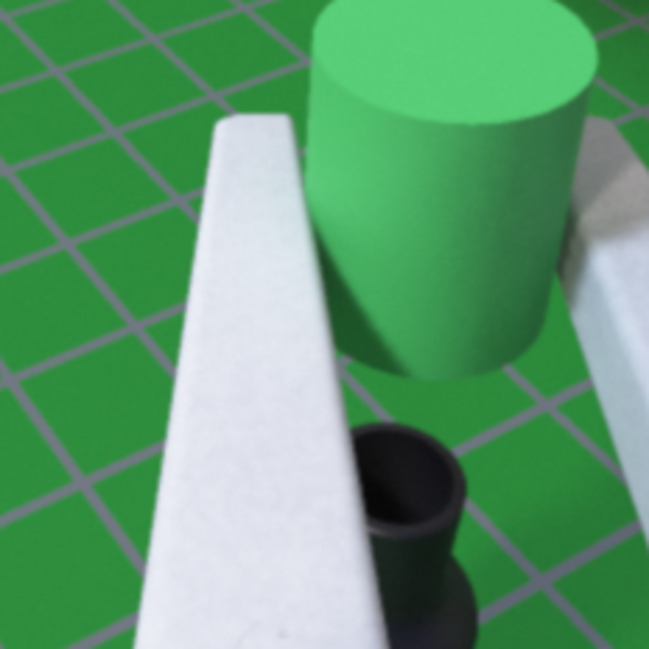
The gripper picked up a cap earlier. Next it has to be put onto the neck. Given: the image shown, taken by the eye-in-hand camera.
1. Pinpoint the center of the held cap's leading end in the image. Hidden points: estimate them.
(420, 295)

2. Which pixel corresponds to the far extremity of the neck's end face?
(404, 422)

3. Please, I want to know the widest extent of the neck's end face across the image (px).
150 px

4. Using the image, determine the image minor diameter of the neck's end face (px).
113 px

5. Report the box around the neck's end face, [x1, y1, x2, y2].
[320, 420, 467, 536]

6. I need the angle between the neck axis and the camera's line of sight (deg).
39 degrees

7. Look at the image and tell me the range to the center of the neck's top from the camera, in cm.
13.2 cm

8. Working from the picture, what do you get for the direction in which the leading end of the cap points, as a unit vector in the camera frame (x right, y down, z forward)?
[0.05, 0.79, 0.61]

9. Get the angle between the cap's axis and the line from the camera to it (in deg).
48 degrees

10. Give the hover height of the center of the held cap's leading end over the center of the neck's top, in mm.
25.9 mm

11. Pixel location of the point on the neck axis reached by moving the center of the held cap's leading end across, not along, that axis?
(437, 267)

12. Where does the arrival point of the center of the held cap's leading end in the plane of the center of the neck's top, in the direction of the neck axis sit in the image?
(378, 504)

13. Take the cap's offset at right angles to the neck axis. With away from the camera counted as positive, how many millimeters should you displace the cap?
3.5 mm

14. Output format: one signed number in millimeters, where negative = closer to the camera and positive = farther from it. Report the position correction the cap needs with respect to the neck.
3.5

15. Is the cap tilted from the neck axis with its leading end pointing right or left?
Right

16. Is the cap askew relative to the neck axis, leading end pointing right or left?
Right
